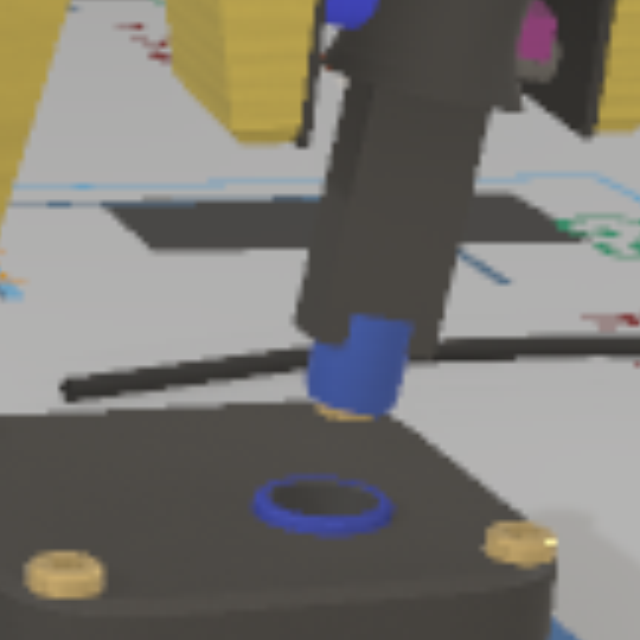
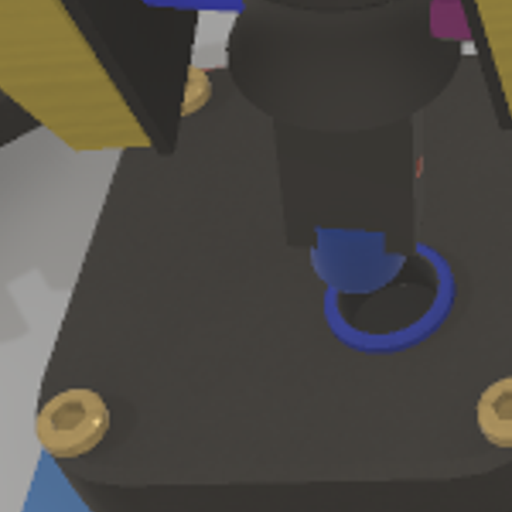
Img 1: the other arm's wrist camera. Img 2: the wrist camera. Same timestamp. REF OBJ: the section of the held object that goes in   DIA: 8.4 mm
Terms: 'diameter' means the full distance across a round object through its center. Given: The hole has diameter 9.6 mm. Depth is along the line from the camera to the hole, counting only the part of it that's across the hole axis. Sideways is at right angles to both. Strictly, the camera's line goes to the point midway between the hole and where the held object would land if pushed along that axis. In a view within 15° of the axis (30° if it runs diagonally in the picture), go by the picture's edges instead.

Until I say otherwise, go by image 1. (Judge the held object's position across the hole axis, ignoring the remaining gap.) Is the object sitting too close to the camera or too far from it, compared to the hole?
Too close
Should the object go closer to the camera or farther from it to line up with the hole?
Farther
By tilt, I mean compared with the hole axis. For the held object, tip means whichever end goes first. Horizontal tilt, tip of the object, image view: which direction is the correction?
Right
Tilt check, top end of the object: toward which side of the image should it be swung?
Left
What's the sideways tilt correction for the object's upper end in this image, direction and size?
Left, 9.4°
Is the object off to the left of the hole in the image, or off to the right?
It's off to the right.
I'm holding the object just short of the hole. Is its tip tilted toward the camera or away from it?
Toward the camera.
